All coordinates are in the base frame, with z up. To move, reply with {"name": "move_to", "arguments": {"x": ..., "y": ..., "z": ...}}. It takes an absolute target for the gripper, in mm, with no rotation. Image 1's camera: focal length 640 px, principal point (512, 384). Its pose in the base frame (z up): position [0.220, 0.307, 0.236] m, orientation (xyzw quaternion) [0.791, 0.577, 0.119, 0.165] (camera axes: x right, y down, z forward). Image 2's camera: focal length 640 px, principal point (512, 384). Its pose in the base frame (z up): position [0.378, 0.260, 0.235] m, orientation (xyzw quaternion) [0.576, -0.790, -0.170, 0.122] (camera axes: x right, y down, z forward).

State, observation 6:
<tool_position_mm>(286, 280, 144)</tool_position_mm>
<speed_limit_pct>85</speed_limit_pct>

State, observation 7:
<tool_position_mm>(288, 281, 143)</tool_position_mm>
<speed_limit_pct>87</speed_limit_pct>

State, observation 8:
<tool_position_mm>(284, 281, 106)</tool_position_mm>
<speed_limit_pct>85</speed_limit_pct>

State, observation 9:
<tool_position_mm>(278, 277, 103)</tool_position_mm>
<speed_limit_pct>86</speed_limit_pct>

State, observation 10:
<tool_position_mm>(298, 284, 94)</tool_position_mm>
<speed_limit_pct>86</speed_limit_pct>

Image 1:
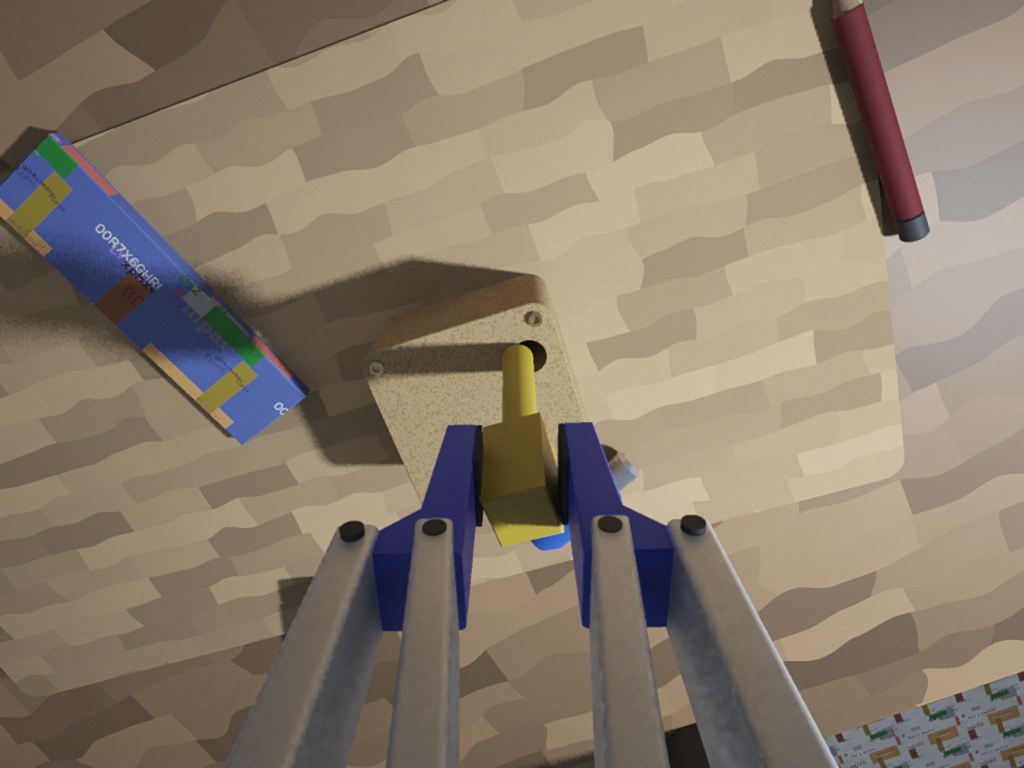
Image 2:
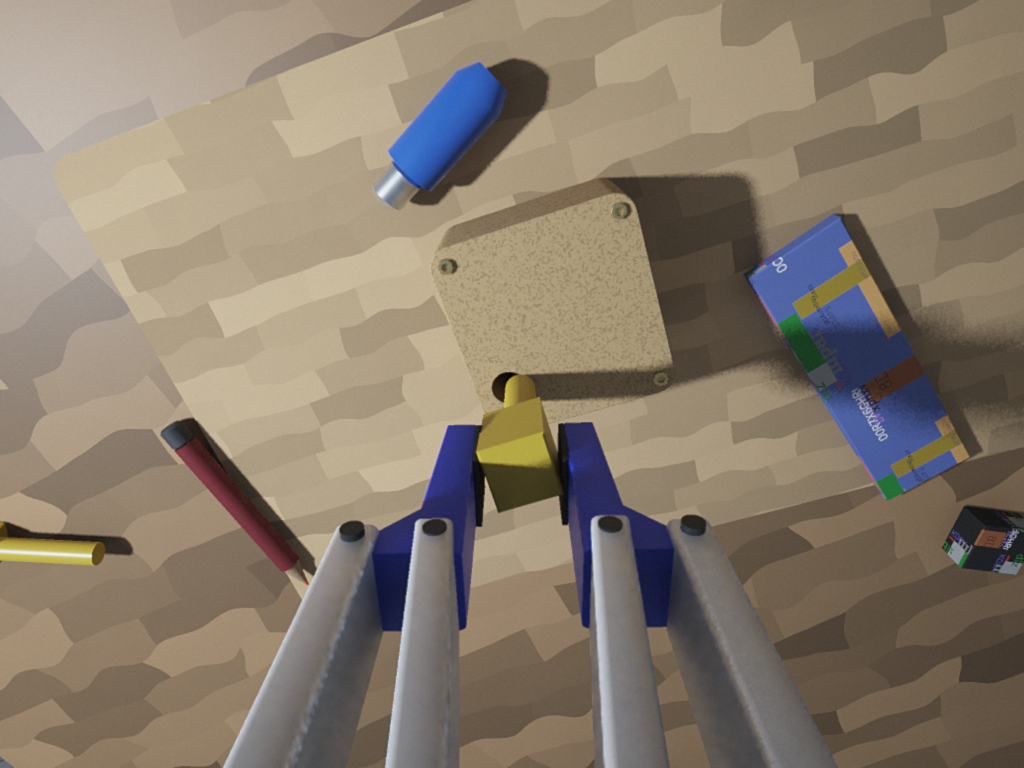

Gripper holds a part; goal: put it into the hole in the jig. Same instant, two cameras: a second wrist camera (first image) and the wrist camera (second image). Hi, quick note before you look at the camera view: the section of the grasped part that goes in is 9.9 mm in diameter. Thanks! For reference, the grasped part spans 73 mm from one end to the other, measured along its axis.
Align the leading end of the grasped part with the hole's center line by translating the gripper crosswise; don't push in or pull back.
{"name": "move_to", "arguments": {"x": 299, "y": 288, "z": 94}}

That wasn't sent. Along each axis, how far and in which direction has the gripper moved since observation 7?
(10, 3, -49)

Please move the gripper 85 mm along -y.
{"name": "move_to", "arguments": {"x": 298, "y": 199, "z": 94}}
